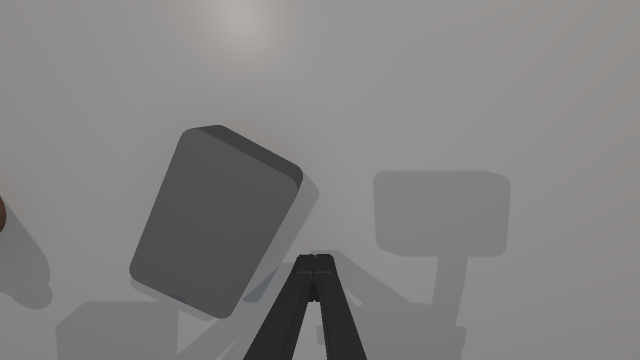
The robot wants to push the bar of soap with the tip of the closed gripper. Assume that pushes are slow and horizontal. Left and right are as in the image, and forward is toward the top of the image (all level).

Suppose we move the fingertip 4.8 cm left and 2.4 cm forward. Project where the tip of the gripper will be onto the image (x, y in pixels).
(228, 228)

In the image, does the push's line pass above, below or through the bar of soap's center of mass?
Through it

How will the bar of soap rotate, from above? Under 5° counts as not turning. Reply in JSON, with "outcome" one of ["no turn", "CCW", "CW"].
{"outcome": "no turn"}
